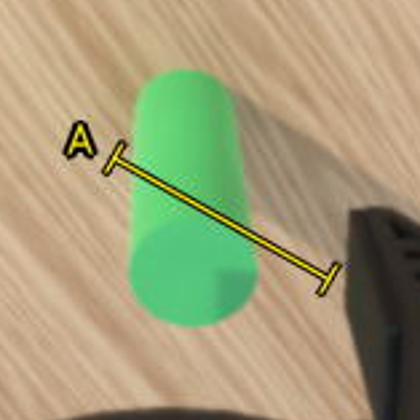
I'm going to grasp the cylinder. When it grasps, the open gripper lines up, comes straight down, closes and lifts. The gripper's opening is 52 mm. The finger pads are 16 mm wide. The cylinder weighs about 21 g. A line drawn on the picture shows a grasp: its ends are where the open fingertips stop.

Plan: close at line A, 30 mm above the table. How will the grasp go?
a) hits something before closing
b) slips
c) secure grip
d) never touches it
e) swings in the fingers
c
